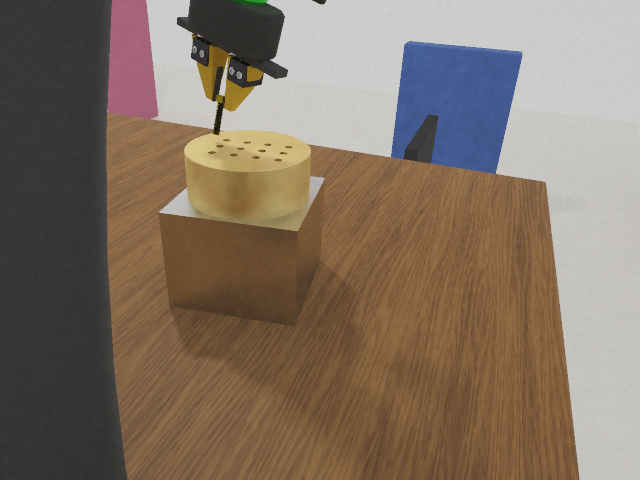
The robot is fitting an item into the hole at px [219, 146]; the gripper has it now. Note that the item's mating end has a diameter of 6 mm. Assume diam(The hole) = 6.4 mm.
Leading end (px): [215, 134]
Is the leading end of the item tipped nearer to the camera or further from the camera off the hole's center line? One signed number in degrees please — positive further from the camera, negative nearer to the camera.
-10.7
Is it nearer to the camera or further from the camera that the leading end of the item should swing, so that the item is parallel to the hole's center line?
Further
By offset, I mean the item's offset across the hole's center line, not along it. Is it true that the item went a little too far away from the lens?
Yes
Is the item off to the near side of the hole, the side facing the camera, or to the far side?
far
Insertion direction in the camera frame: [-0.05, 0.88, 0.48]
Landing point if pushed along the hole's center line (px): [216, 141]
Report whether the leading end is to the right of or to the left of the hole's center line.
Left
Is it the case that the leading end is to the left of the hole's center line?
Yes
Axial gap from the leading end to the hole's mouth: 6 mm
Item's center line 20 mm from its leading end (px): [219, 110]
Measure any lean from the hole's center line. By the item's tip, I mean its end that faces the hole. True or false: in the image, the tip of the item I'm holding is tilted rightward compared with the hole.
False
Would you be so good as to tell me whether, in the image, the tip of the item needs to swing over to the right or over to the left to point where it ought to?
It needs to swing 11.7° over to the right.
